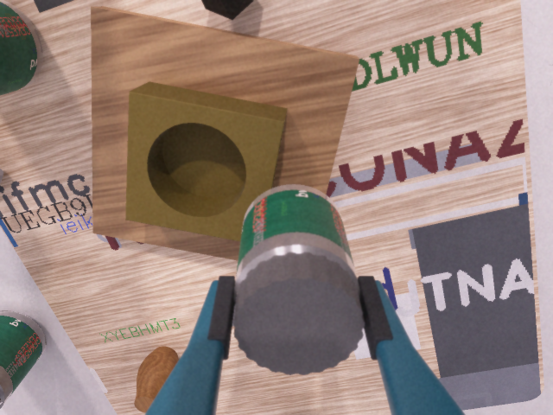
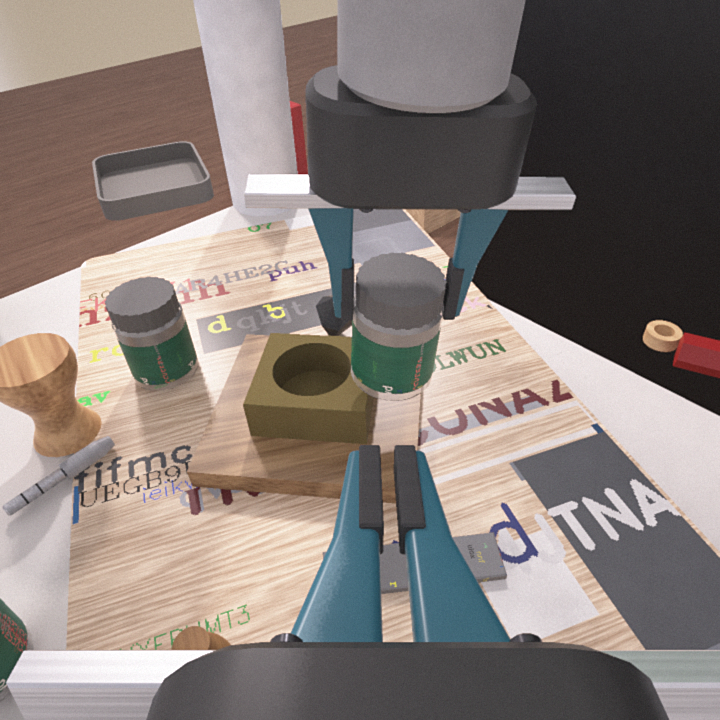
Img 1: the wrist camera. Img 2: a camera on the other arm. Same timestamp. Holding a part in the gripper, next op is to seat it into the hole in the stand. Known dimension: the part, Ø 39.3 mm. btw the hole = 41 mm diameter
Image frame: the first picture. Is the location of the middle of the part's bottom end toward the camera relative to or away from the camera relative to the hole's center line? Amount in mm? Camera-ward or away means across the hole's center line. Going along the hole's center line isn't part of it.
Away, 5 mm
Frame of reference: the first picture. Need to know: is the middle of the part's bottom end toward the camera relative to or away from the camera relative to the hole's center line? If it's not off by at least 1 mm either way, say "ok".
Away
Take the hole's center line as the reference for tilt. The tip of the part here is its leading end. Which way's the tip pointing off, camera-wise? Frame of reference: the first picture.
Toward the camera.
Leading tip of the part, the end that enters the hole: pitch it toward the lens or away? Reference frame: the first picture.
Away
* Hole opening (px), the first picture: (196, 172)
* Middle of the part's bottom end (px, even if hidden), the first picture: (292, 226)
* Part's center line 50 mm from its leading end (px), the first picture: (297, 313)
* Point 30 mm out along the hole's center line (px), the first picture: (176, 202)
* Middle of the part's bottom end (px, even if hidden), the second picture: (391, 372)
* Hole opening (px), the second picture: (311, 368)
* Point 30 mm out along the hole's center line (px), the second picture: (305, 322)
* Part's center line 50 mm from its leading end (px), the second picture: (399, 291)
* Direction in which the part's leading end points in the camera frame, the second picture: [-0.03, 0.71, 0.70]
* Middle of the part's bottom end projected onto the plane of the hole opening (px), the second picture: (391, 387)
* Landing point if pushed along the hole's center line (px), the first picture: (293, 215)
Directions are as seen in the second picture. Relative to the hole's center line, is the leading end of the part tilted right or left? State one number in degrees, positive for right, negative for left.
-3.9
